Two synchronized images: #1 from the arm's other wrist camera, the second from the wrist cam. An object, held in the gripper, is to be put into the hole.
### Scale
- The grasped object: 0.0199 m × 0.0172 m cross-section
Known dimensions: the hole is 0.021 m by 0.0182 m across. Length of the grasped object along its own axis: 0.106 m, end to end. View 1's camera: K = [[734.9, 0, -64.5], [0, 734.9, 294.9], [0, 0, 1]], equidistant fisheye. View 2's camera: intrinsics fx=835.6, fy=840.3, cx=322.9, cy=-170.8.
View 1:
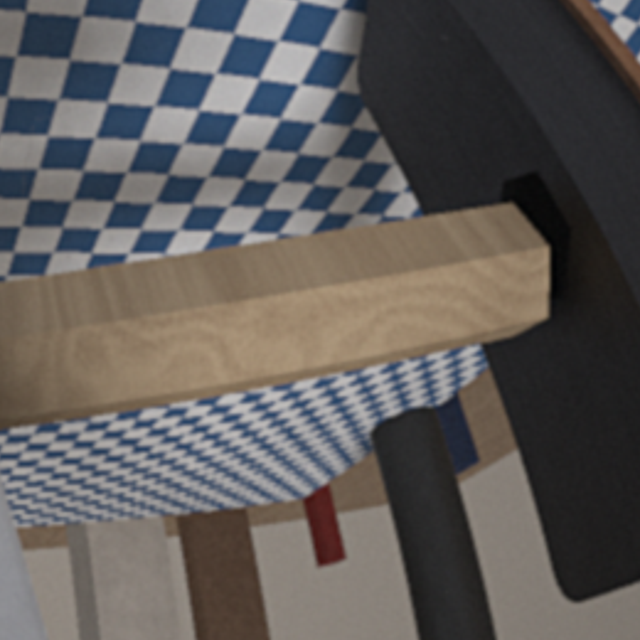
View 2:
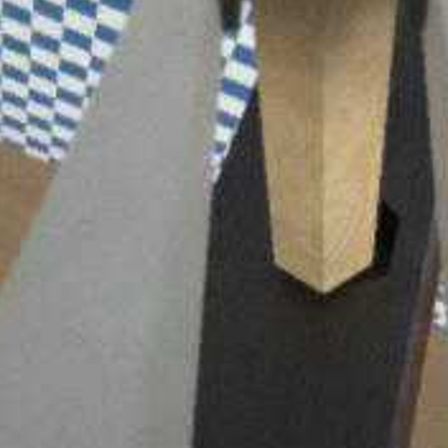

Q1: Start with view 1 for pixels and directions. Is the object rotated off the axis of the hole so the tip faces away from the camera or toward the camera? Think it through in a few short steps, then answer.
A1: If it were straight, the object would be seen about 57° from end-on
It's seen about 53° from end-on
Its back end leans 57 - 53 = 4° toward the camera, so its tip points away from the camera
Answer: Away
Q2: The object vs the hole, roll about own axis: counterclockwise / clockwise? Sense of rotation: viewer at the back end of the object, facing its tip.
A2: Counterclockwise
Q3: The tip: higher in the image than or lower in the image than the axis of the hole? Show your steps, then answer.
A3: Tip at (513, 270), hole at (532, 237)
Gap along the axis ≈ 3.6 mm
Pushed straight in, it lands at (531, 266)
Its miss has a component of 28.1 px down in the image
Scale that way ≈ 6.83 px/mm
Offset = 28.1 / 6.83 = 4.1 mm
Answer: Lower
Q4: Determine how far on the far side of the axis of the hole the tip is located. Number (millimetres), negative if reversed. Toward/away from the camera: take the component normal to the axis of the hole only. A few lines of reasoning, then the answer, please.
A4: View 1: tip at (513, 270), hole at (532, 237)
View 2: tip at (323, 234), hole at (347, 233)
Let g be the gap along the axis, d the offset away from view 1's camera, and s the offset downward in view 1
s ≈ 4.1 mm
In view 1 it looks 4.0 mm out along the axis: 0.82 g + 0.57 d - 0.01 s = 4.0
In view 2 it looks -4.3 mm across the axis (right is positive): -0.66 d - 0.75 s = -4.3
Solving: g = 3.6 mm, d = 1.9 mm
Answer: 1.9
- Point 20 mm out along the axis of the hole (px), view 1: (424, 262)
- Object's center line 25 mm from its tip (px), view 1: (376, 296)
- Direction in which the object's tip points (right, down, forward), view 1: [0.98, -0.15, -0.14]
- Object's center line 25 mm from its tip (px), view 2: (323, 168)
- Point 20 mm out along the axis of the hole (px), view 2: (340, 180)
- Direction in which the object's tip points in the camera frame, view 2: [0.00, 0.75, 0.67]
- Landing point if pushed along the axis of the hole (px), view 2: (324, 243)
